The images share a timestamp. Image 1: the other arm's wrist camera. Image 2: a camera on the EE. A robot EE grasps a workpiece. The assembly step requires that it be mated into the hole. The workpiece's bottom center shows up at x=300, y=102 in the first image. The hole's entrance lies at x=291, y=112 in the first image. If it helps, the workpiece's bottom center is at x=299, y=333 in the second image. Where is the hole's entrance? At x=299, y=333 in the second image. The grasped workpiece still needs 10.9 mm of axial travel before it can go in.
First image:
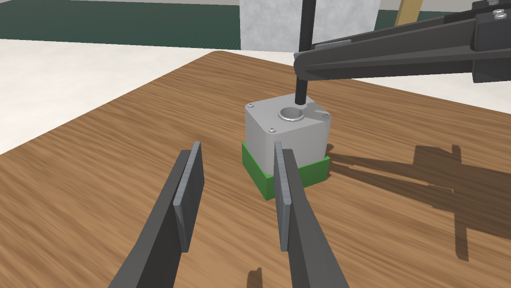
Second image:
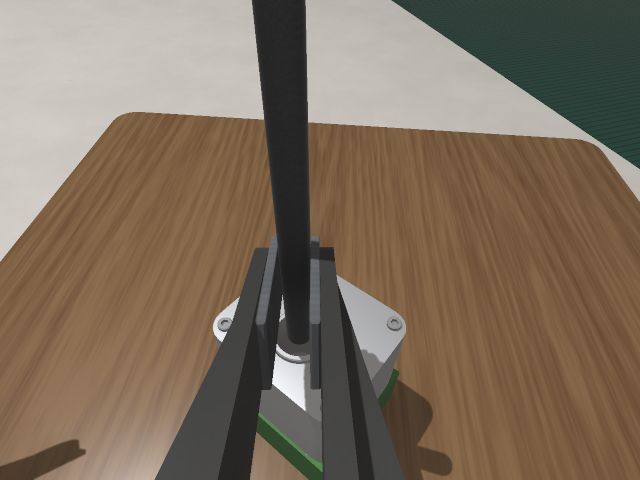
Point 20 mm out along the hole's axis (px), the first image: x=293, y=89
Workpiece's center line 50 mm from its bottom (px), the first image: x=306, y=37
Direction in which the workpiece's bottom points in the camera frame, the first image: [0.01, 0.79, 0.62]
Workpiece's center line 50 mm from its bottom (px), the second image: x=292, y=223
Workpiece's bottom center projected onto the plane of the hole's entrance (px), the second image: x=299, y=349
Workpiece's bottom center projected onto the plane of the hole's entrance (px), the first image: x=298, y=114

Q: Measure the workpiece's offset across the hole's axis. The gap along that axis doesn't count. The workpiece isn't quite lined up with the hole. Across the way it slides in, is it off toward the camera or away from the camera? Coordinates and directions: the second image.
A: toward

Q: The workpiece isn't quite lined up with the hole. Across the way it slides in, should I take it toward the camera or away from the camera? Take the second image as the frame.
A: away

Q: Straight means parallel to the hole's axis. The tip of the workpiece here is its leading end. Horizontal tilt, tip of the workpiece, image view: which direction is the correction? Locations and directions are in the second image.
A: Left

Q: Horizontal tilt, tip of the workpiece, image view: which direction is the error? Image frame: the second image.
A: Right
